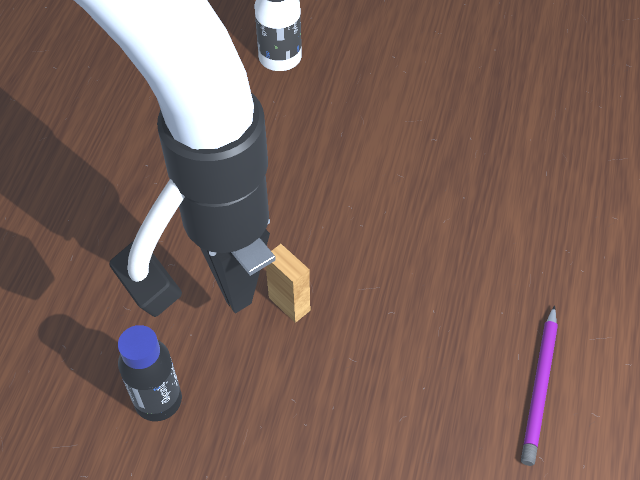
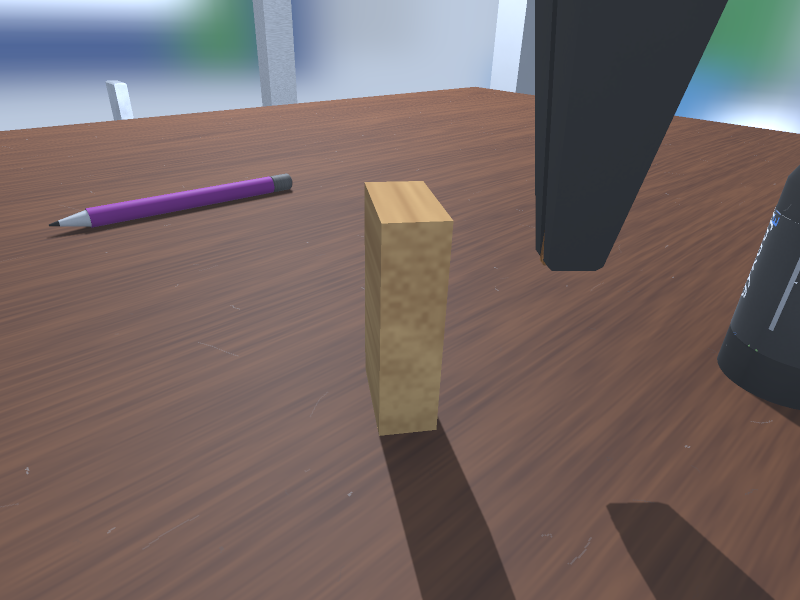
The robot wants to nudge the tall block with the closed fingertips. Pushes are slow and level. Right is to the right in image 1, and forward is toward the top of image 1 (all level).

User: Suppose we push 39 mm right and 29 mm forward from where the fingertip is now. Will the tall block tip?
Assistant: Yes.
